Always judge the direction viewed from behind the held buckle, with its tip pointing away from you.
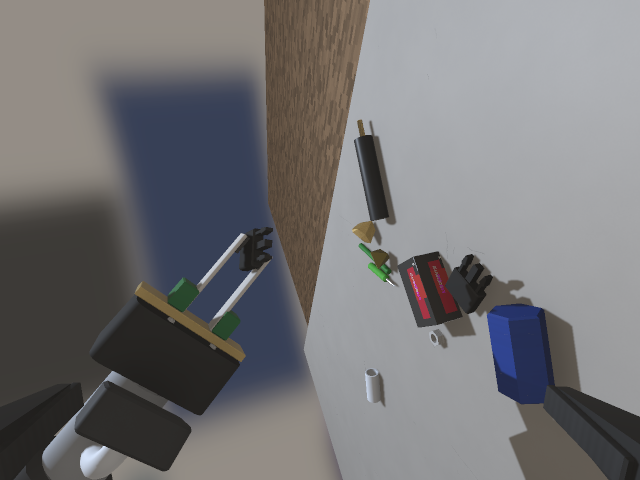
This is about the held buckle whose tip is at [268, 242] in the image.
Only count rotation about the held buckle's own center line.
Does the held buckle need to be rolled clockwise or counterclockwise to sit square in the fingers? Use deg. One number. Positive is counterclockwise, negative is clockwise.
30
